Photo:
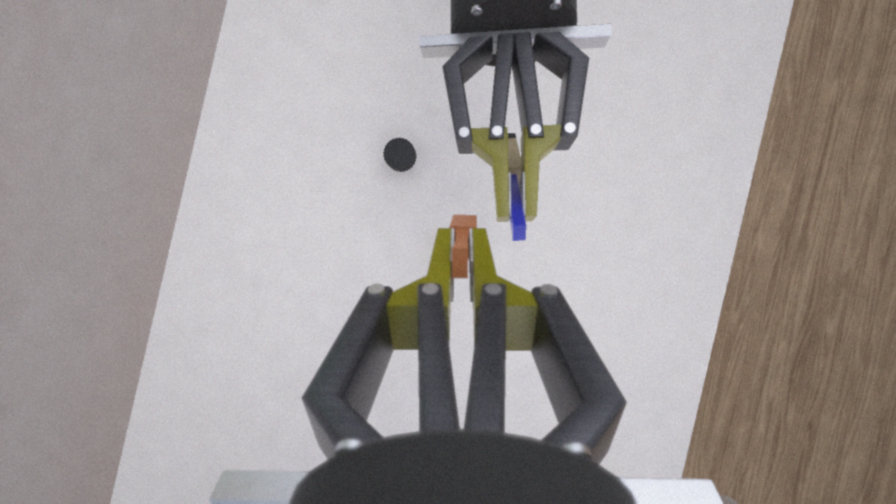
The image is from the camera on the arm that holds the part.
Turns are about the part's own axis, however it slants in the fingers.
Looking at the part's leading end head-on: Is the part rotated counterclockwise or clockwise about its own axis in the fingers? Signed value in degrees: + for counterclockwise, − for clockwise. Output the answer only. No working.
1

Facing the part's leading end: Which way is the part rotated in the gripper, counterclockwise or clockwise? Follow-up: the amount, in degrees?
counterclockwise, 1°
